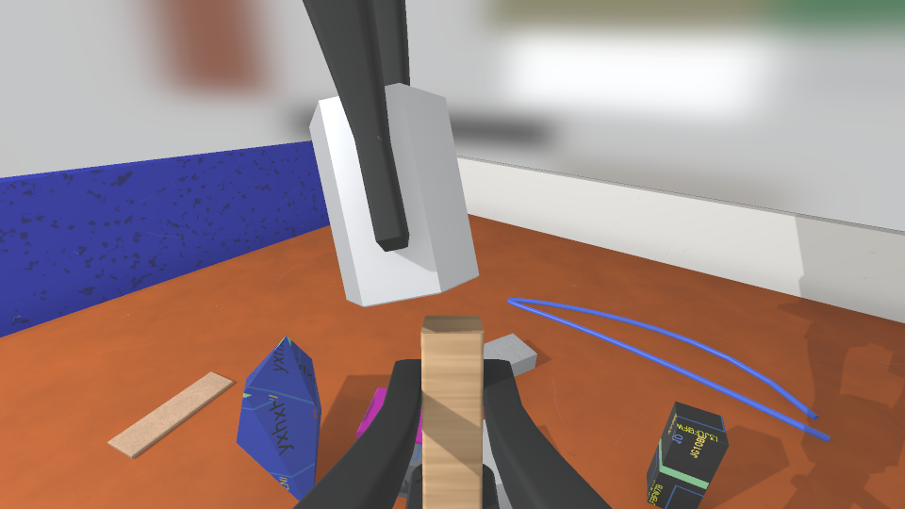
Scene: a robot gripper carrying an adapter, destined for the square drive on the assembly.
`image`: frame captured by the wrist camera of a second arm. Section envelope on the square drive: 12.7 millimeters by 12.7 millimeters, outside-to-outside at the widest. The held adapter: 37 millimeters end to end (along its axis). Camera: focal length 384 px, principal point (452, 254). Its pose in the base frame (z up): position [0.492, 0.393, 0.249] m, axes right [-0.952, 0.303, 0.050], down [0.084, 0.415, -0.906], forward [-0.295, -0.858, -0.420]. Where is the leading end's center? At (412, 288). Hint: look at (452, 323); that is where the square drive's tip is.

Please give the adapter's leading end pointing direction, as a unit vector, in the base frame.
[-0.12, 0.40, -0.91]

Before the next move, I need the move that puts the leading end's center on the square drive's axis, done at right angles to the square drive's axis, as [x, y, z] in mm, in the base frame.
[-8.5, 0.9, -0.1]

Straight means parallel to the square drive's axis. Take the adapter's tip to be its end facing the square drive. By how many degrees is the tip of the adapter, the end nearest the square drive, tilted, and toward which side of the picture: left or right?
10.8° to the right

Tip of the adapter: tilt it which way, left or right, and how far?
10.8° to the left

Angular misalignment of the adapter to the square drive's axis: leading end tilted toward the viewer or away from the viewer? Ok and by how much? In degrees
Toward, 3.7°

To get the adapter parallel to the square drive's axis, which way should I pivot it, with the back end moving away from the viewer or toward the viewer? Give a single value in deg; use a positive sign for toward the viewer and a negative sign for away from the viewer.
3.7

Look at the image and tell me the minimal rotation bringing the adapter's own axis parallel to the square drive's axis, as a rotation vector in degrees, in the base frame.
[-6, -9, -3]

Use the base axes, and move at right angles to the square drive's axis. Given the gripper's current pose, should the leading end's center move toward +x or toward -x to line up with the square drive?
-x

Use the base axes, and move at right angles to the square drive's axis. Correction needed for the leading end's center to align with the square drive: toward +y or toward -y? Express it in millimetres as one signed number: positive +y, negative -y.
1

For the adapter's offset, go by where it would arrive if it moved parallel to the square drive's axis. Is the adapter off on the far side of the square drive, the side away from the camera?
No

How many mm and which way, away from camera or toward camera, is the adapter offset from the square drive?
1 mm toward the camera.

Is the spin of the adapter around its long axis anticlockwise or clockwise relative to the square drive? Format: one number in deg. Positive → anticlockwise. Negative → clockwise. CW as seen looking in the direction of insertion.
-2.4

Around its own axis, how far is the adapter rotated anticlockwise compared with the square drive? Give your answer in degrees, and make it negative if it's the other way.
-2.4
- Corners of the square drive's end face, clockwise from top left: (425, 315), (479, 315), (484, 333), (420, 333)
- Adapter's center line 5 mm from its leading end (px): (407, 265)
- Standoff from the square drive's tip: 8 mm
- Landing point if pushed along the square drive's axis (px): (413, 326)
